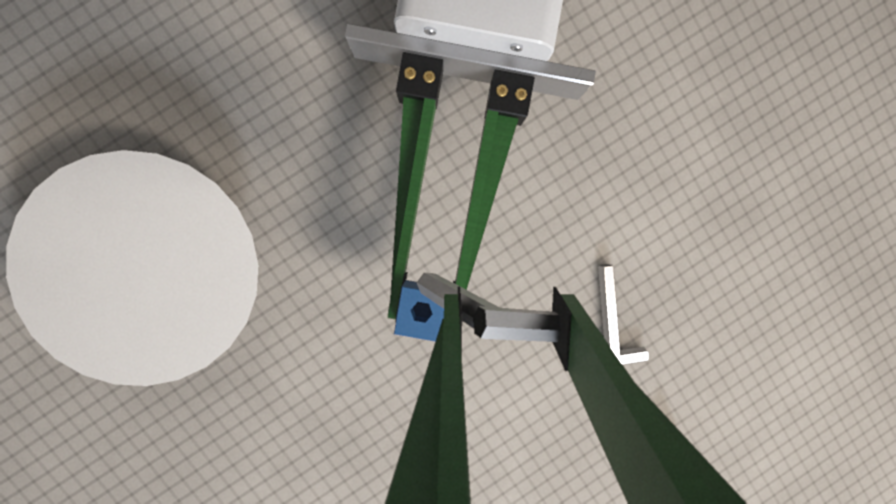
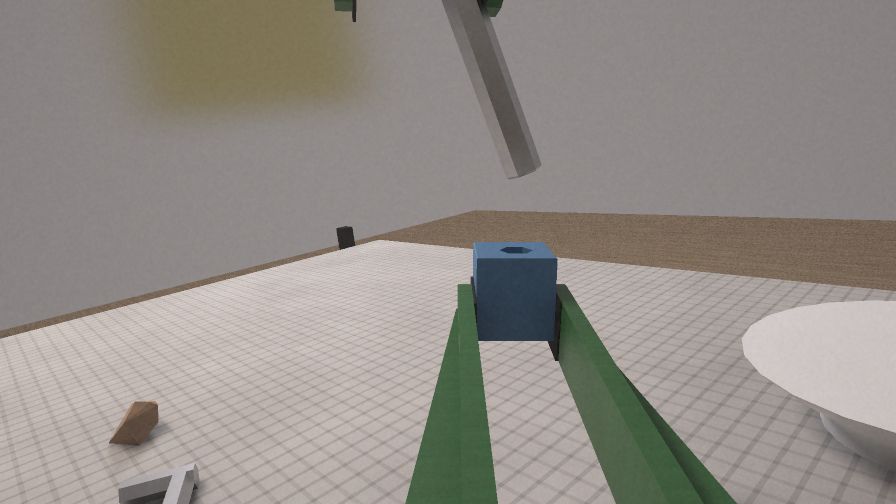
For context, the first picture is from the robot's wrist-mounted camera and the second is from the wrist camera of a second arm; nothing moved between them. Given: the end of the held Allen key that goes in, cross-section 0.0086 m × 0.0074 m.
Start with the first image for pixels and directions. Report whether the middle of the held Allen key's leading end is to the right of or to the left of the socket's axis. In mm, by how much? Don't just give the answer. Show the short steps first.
Tip at (427, 282), socket at (421, 312)
Gap along the axis ≈ 21.5 mm
Pushed straight in, it lands at (429, 275)
Its miss has a component of 7.9 px to the right
Scale that way ≈ 2.55 px/mm
Offset = 7.9 / 2.55 = 3.1 mm
Final answer: Right, 3.1 mm
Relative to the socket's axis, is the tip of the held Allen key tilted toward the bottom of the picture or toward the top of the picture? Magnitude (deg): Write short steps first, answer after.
Tip at (427, 282)
50 mm back along its center line: (489, 319)
If it were straight, that would be at (421, 307)
The difference has a component of 14.4 px toward the bottom of the picture
At about 3.77 px/mm, that's 14.4 / 3.77 = 3.8 mm
Its rear end leans asin(3.8 / 50) = 4° that way, so its tip points toward the top of the picture
Final answer: Up, 4°
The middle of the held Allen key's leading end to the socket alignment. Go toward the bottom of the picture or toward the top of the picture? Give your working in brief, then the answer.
Tip at (427, 282), socket at (421, 312)
Gap along the axis ≈ 21.5 mm
Pushed straight in, it lands at (429, 275)
Its miss has a component of 36.3 px toward the top of the picture
Scale that way ≈ 2.53 px/mm
Offset = 36.3 / 2.53 = 14.3 mm
Final answer: Down
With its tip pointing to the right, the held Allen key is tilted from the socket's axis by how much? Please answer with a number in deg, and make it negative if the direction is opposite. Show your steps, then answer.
Tip at (427, 282)
50 mm back along its center line: (489, 319)
If it were straight, that would be at (421, 307)
The difference has a component of 68.2 px to the right
At about 3.82 px/mm, that's 68.2 / 3.82 = 17.9 mm
Its rear end leans asin(17.9 / 50) = 21° that way, so its tip points to the left
Final answer: -21
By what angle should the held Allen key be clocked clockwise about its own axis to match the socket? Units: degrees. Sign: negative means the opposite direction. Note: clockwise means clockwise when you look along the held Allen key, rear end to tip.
+2
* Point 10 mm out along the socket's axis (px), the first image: (420, 317)
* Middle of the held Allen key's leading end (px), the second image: (524, 173)
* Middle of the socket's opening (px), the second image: (516, 250)
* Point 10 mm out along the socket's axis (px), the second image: (517, 213)
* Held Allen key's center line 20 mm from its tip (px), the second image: (494, 89)
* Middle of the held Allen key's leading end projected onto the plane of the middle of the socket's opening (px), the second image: (521, 264)
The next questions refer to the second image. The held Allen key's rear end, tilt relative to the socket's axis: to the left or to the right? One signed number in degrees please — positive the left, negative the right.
+21
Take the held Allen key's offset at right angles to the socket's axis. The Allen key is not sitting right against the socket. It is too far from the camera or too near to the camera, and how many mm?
Too near to the camera, by 14.6 mm.
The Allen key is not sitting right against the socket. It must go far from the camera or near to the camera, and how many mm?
Far from the camera, by 14.6 mm.
